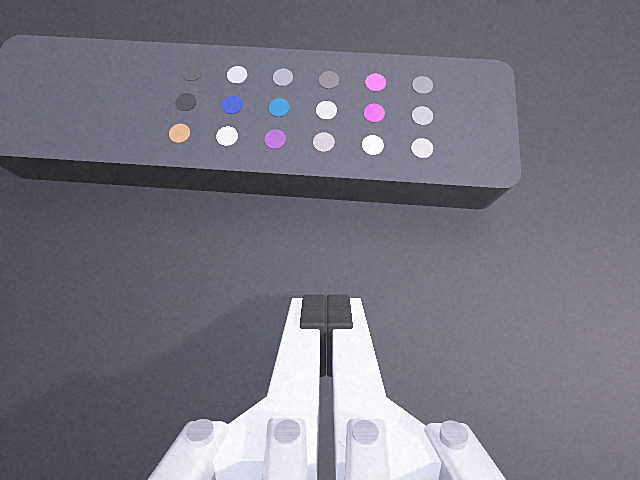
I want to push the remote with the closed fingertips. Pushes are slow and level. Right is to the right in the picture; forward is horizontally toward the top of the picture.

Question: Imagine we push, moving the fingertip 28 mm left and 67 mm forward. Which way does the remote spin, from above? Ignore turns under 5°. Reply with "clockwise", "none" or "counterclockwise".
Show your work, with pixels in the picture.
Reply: The push goes from (326, 319) to (247, 124).
In the picture, it goes mostly up.
The center of mass is at (249, 122). Projected to the push's height, it's at (247, 116).
The push's line passes through the center of mass.
Pushing up, through the center of mass, slides it with almost no turn.
Answer: none

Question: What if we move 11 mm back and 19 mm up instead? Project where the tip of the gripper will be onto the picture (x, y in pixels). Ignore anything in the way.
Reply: (326, 359)

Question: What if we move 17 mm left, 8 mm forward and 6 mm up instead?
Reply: (268, 290)

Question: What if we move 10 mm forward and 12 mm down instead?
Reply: (326, 290)

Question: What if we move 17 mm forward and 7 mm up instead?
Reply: (326, 259)
